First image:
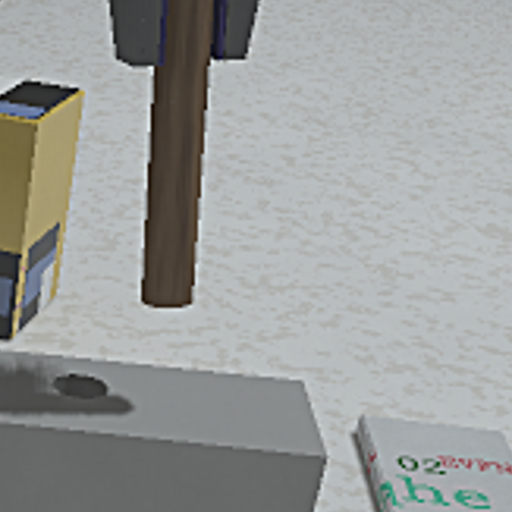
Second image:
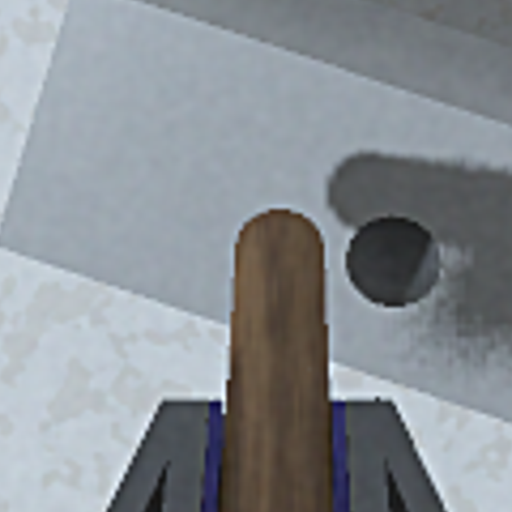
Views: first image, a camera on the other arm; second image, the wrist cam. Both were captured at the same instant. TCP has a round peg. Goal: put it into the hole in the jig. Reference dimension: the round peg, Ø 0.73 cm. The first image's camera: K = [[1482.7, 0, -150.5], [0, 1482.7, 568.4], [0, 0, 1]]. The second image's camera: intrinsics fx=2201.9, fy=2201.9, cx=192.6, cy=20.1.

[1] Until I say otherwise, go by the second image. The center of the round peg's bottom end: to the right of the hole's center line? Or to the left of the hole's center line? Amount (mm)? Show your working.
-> Tip at [279, 250], hole at [393, 262]
Gap along the axis ≈ 16.0 mm
Pushed straight in, it lands at [295, 196]
Its miss has a component of 108.7 px to the left
Scale that way ≈ 11.24 px/mm
Offset = 108.7 / 11.24 = 9.7 mm
Answer: left, 9.7 mm
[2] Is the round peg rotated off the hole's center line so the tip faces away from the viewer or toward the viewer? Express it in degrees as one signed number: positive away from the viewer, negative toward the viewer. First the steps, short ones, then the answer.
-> Tip at [279, 250]
30 mm back along its center line: [277, 416]
If it were straight, that would be at [241, 381]
The difference has a component of 28.0 px away from the viewer
At about 13.6 px/mm, that's 28.0 / 13.6 = 2.1 mm
Its tail end leans asin(2.1 / 30) = 4° that way, so its tip points toward the viewer
Answer: -4
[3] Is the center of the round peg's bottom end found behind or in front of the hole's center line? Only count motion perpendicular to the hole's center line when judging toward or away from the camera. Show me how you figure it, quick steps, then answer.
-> The second image: tip at [279, 250], hole at [393, 262]
The first image: tip at [166, 300], hole at [80, 386]
Let g be the gap along the axis, d the offset away from the second image's camera, and s the offset to the right in the second image
s ≈ -9.7 mm
In the second image it looks 0.3 mm out along the axis: 0.31 g + 0.95 d + 0.08 s = 0.3
In the first image it looks 13.7 mm out along the axis: 0.91 g + 0.4 d - 0.08 s = 13.7
Solving: g = 16.0 mm, d = -4.1 mm
Answer: in front
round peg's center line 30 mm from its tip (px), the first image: [180, 84]
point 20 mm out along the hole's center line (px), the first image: [99, 260]
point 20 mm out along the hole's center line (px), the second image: [383, 338]
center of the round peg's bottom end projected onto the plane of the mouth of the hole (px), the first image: [148, 401]
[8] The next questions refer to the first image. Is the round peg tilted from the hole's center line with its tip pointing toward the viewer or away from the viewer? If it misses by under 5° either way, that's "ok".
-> ok
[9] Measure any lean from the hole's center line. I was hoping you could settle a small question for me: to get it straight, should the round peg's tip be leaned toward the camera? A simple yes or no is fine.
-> No
